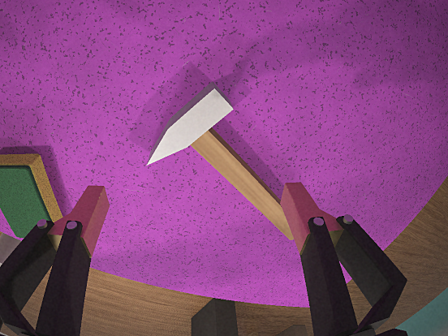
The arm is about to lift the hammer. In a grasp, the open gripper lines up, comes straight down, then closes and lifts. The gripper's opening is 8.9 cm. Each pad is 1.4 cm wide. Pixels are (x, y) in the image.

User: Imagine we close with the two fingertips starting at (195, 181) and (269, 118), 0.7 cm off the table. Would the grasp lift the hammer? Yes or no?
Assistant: Yes
